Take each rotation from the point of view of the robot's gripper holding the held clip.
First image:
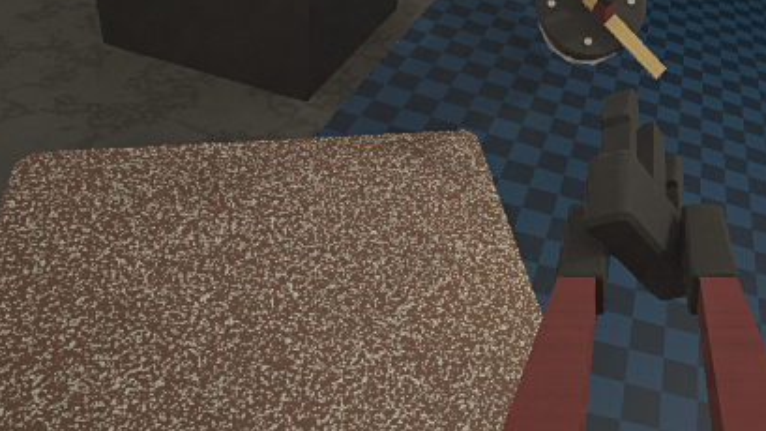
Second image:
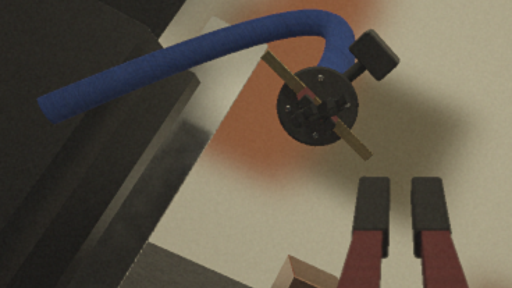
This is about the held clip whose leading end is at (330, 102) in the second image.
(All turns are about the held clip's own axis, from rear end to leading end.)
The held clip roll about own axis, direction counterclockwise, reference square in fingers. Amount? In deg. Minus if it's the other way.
25
